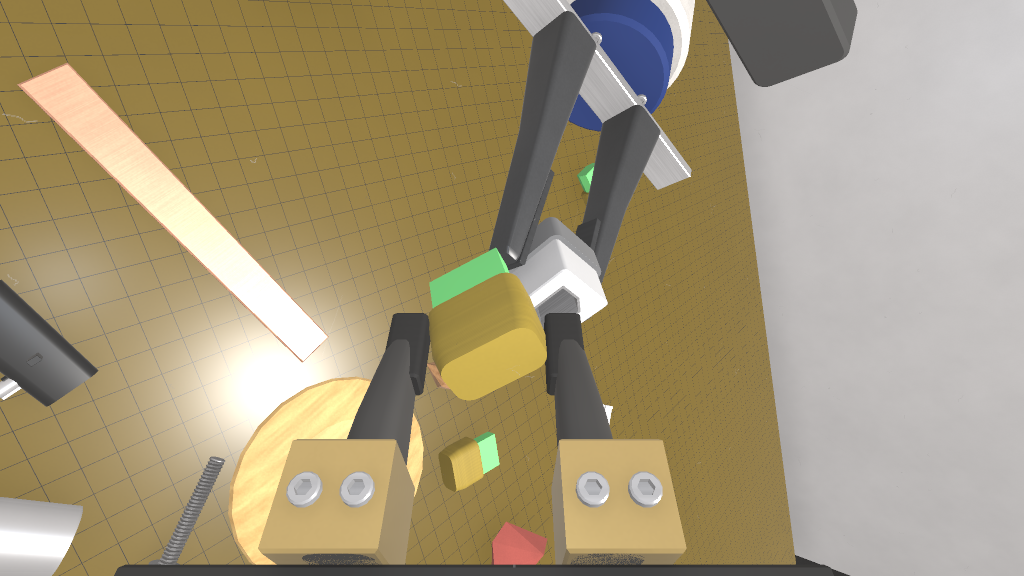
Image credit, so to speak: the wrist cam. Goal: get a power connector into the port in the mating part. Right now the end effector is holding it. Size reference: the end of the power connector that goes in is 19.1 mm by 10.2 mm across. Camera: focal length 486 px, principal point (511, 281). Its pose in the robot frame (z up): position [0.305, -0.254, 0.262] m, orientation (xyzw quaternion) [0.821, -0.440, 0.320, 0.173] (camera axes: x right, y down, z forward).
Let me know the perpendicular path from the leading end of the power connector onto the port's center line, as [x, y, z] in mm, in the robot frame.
[2.9, -30.0, 3.6]
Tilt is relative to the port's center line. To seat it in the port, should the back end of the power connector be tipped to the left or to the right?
left
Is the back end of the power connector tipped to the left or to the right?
right
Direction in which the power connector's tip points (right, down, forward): [-0.21, -0.55, 0.81]
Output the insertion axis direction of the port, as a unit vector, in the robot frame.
[0.78, 0.00, -0.62]
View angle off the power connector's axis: 34°
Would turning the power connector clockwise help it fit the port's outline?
No.
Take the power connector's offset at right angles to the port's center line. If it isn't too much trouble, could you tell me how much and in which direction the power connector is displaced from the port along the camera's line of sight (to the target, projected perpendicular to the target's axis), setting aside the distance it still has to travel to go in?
23.2 mm toward the camera
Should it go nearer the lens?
No
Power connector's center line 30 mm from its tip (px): (492, 357)
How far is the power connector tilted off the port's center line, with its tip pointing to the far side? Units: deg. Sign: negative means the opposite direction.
+6
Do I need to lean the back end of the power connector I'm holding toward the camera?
No.
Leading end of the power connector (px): (471, 278)
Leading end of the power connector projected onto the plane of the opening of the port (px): (470, 266)
